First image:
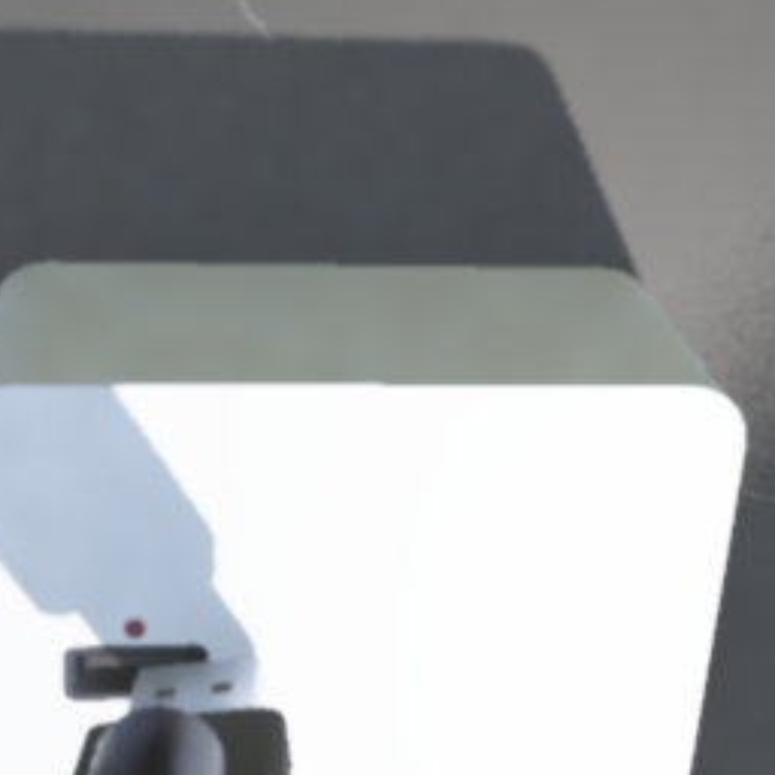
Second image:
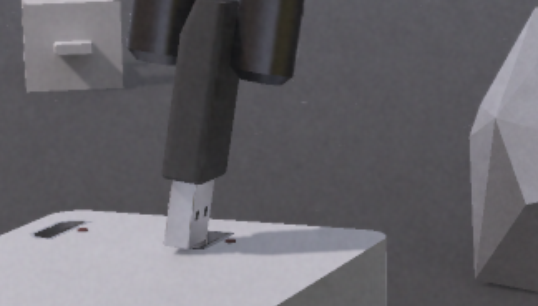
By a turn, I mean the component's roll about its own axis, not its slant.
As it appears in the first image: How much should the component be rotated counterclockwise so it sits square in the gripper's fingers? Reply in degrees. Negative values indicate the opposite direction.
-8.1

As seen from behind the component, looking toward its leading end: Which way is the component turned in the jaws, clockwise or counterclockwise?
Counterclockwise

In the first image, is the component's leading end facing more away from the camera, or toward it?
Away

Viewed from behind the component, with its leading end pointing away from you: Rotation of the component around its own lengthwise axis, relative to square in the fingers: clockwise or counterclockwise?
Counterclockwise
